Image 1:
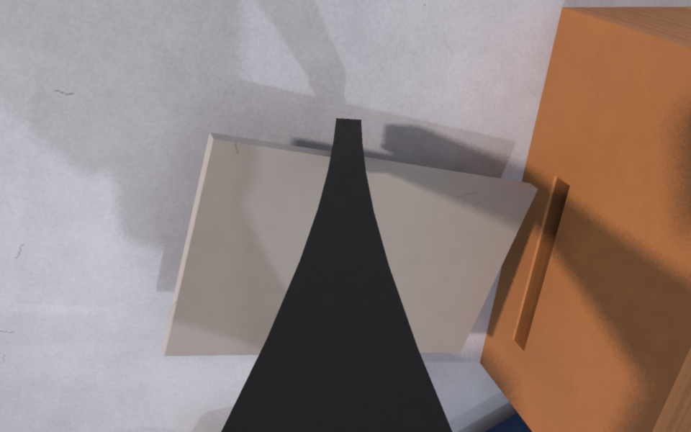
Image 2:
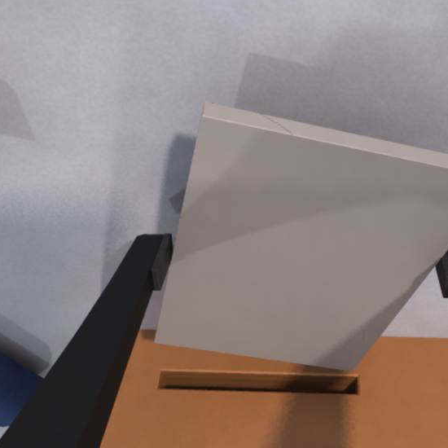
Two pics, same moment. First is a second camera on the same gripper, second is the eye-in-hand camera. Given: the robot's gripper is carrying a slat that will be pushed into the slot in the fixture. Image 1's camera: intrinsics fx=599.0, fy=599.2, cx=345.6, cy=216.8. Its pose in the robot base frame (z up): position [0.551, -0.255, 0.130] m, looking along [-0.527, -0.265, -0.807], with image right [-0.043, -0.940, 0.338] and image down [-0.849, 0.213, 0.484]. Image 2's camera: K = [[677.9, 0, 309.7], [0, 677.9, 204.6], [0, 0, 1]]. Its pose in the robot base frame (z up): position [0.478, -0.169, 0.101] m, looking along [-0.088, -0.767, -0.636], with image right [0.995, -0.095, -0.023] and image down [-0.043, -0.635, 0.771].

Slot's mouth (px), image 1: x=537, y=270
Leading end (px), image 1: x=493, y=272
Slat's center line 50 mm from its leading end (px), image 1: x=339, y=262
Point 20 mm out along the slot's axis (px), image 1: x=478, y=281
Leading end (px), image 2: x=256, y=351
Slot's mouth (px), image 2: x=258, y=381
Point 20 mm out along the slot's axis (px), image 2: x=255, y=349
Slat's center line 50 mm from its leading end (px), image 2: x=303, y=255
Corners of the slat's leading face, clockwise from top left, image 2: x=156, y=331, x=352, y=359, x=352, y=371, x=154, y=343
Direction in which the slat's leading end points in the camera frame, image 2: [-0.27, 0.59, 0.76]
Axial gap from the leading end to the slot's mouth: 13.2 mm
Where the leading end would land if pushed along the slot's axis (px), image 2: x=258, y=373
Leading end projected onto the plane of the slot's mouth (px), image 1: x=532, y=265
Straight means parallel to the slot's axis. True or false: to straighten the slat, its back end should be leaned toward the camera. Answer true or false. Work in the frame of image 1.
false
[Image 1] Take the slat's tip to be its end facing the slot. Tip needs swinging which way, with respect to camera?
Toward the camera.
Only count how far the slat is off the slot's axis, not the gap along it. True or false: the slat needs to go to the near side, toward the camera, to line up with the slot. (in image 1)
True
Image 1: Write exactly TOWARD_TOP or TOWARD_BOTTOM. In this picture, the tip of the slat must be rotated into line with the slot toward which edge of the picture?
TOWARD_TOP
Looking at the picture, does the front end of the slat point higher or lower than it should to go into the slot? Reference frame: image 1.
lower
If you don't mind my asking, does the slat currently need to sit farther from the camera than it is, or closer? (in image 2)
closer
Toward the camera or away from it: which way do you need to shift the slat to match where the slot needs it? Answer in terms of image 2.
Toward
